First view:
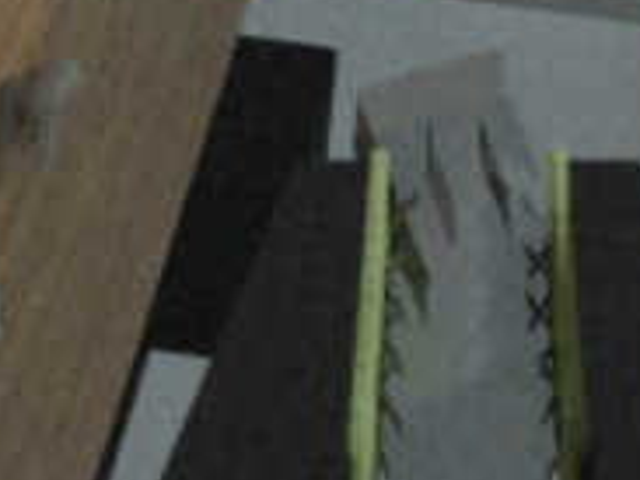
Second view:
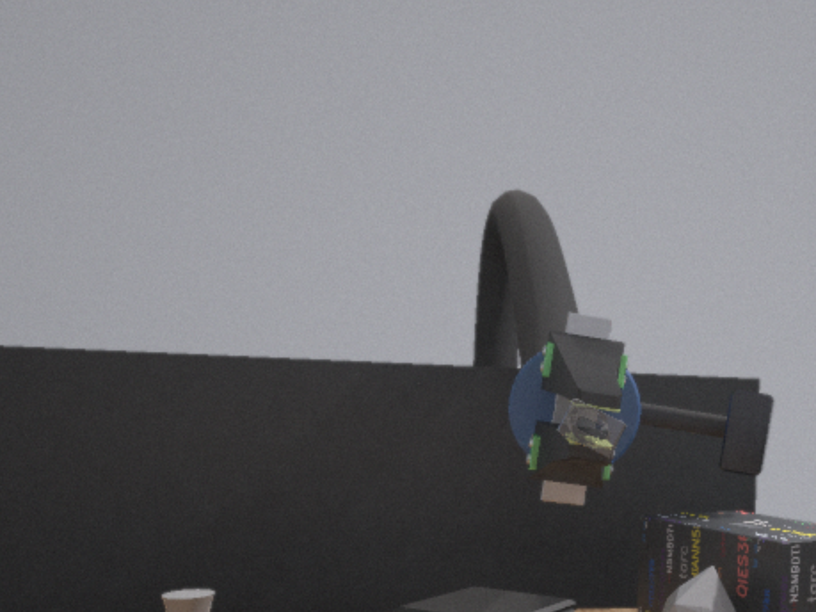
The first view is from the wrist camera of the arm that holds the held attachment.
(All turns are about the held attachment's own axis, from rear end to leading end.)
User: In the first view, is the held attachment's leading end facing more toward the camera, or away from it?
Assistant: Away
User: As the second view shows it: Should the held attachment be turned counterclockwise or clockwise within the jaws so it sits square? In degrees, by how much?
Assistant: 18 degrees counterclockwise
